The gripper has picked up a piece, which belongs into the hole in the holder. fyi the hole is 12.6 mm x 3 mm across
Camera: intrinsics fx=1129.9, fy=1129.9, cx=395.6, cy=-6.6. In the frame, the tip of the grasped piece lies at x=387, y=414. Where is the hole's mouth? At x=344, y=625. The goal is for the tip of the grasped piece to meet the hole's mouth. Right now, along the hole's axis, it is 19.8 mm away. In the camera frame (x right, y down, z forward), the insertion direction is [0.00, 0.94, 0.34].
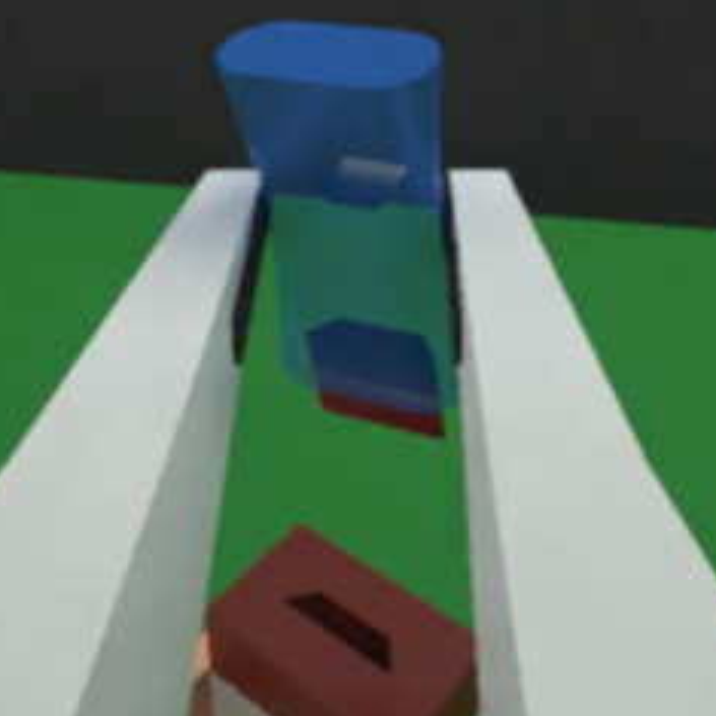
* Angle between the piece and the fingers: 85 degrees
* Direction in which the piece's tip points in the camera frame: [0.12, 0.90, 0.42]
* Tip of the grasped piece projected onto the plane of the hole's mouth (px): x=388, y=582
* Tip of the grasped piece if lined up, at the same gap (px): x=340, y=452
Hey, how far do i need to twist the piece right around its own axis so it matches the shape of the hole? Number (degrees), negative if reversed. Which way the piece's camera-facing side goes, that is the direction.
-13
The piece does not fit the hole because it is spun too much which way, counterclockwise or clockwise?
counterclockwise
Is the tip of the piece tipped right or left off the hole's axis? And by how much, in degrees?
Right, 7 degrees
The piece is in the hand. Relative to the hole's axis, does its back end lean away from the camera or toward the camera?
Toward
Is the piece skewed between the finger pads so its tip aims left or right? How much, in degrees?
Right, 7 degrees
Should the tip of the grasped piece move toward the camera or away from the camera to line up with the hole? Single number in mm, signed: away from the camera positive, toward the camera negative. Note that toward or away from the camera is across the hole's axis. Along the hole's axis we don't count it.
-4.6
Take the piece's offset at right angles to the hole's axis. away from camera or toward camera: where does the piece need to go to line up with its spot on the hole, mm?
toward camera, 4.6 mm
